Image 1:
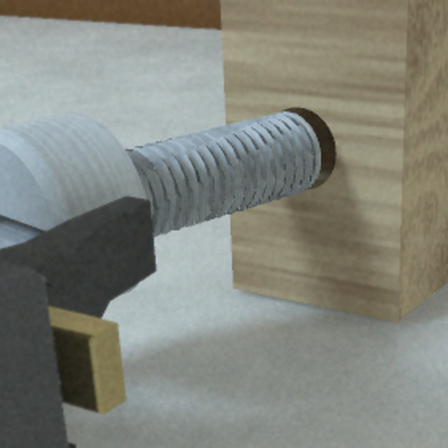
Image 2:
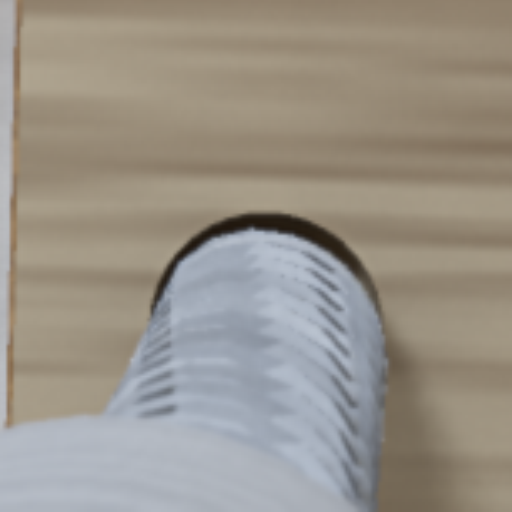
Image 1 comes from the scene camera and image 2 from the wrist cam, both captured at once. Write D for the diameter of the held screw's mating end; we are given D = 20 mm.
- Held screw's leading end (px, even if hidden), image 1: (293, 151)
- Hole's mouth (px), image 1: (300, 149)
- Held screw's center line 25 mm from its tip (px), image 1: (217, 172)
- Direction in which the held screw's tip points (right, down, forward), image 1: [0.67, -0.34, 0.65]
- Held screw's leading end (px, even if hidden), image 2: (270, 343)
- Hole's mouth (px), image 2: (266, 329)
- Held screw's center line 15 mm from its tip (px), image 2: (249, 417)
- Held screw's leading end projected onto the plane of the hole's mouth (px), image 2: (265, 329)
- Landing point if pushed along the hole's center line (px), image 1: (300, 149)
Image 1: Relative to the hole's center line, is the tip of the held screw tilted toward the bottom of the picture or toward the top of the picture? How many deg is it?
5° down
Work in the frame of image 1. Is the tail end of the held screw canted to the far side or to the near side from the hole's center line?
Far side
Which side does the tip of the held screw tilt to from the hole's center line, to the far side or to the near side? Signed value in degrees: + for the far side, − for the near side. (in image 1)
-12
